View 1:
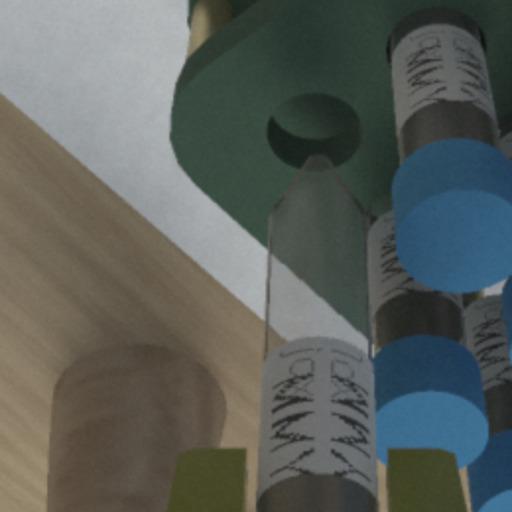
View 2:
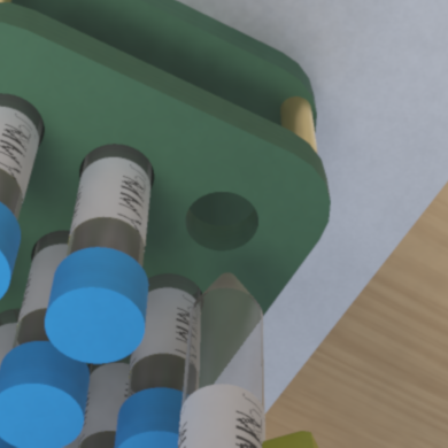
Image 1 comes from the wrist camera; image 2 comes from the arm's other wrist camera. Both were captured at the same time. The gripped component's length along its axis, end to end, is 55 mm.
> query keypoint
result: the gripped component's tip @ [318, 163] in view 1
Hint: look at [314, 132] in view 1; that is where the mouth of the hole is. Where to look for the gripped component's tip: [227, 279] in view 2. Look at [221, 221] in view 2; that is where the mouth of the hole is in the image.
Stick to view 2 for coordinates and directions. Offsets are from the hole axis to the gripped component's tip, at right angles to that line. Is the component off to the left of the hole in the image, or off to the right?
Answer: It's off to the right.
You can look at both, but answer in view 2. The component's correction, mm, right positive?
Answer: -0.7 mm
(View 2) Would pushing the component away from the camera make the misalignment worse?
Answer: Yes
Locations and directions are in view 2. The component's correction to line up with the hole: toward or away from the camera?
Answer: Toward
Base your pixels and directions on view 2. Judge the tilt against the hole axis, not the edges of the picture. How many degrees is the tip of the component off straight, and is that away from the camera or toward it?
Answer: 5°, away from the camera
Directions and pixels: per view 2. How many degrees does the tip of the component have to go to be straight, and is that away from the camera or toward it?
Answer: 5°, toward the camera
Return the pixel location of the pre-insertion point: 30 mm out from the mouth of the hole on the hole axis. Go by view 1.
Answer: [314, 329]
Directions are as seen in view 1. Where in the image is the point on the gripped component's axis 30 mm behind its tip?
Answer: [317, 402]
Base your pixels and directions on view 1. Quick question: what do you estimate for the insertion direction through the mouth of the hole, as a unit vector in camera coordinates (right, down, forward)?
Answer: [0.00, -0.50, 0.86]
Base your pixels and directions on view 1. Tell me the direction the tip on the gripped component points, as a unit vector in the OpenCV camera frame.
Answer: [0.00, -0.57, 0.82]
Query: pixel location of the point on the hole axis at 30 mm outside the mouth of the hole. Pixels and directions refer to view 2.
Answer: [222, 372]
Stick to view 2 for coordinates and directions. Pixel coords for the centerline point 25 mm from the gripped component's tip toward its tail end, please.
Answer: [223, 405]
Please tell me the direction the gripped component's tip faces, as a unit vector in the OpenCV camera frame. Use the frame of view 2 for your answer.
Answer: [0.03, -0.43, 0.90]
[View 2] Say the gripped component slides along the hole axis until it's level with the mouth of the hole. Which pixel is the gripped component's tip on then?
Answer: [227, 238]
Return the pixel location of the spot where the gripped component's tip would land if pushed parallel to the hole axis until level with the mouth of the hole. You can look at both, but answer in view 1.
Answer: [318, 110]
